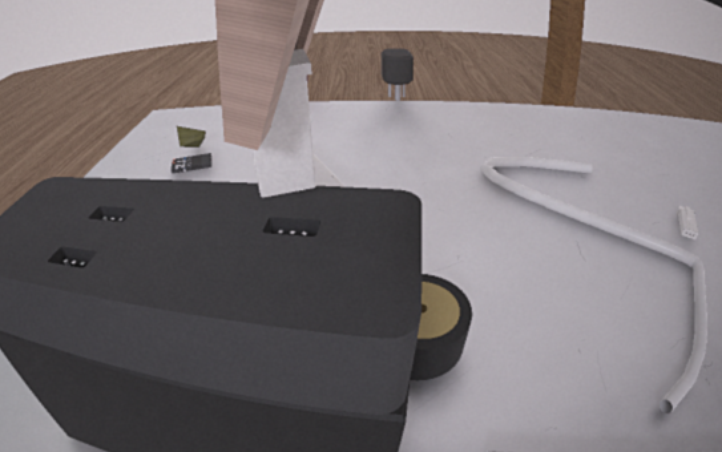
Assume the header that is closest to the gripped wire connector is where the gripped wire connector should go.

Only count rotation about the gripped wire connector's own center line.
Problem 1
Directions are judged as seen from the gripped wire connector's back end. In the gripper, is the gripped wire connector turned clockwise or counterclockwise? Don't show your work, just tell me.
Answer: Counterclockwise
